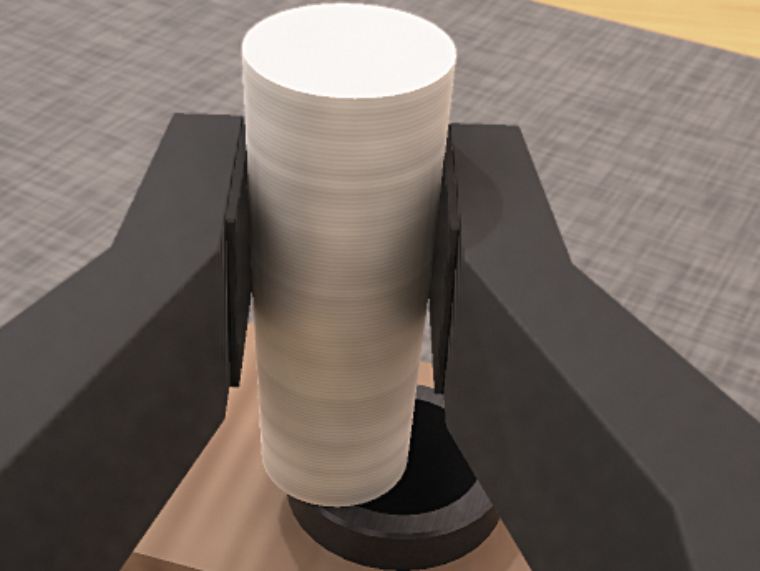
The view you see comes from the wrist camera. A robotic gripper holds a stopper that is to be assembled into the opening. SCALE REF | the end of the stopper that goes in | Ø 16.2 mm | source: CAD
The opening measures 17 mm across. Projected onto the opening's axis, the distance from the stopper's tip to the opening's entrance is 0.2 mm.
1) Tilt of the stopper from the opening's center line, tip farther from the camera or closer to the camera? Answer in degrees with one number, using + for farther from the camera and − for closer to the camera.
0
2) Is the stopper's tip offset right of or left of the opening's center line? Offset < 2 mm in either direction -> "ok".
left
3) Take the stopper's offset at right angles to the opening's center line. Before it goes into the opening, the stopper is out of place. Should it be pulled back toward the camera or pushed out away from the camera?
Pushed out
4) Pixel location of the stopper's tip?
(334, 452)
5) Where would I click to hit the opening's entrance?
(397, 452)
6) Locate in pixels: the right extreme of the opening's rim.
(481, 457)
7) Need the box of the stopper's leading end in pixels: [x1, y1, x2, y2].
[261, 403, 406, 506]
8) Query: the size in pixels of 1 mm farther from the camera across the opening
7.0
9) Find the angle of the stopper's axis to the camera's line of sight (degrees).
46
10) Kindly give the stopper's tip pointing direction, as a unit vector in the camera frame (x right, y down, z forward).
[-0.03, 0.83, 0.56]
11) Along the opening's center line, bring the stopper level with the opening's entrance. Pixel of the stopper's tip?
(334, 453)
